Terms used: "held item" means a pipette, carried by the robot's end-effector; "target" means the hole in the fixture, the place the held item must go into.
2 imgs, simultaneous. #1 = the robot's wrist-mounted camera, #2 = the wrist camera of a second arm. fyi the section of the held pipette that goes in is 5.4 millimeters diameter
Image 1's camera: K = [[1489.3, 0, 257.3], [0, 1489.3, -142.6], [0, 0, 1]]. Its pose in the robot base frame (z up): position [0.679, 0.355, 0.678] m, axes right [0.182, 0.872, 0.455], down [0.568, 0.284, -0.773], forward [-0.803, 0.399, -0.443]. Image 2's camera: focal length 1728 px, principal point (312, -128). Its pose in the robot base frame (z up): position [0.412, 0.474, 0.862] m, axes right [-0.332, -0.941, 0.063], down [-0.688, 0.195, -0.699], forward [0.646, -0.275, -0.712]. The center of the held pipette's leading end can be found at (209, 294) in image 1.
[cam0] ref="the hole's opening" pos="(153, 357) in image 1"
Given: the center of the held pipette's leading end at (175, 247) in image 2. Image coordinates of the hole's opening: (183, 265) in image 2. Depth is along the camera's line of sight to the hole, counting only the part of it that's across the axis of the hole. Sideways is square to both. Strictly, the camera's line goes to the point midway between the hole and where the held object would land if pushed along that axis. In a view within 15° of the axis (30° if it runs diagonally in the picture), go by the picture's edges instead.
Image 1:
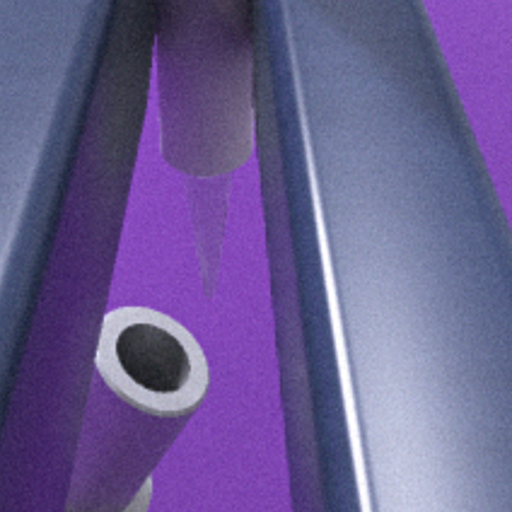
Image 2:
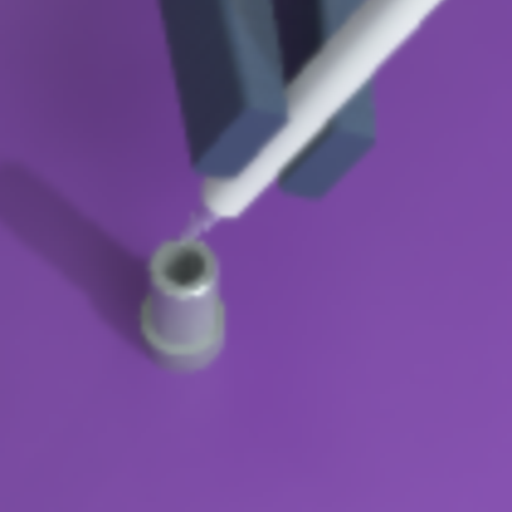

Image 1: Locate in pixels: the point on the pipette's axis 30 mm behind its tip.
(204, 46)
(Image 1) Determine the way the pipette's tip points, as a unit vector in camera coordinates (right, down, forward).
[0.00, 0.88, 0.47]
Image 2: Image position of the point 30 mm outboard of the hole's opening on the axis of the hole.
(185, 176)
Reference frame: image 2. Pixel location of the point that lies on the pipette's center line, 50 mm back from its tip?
(309, 101)
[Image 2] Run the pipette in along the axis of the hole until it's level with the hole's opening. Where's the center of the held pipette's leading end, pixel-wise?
(174, 273)
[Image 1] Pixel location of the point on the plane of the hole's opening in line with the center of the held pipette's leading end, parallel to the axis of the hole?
(170, 351)
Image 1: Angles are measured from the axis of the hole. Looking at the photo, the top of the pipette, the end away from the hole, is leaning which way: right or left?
left
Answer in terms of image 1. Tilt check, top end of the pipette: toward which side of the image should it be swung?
Right
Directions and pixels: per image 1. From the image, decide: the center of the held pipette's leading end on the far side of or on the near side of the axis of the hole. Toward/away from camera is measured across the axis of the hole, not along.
far side
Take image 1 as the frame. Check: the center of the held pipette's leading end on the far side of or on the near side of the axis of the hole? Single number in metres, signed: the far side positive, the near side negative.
0.002
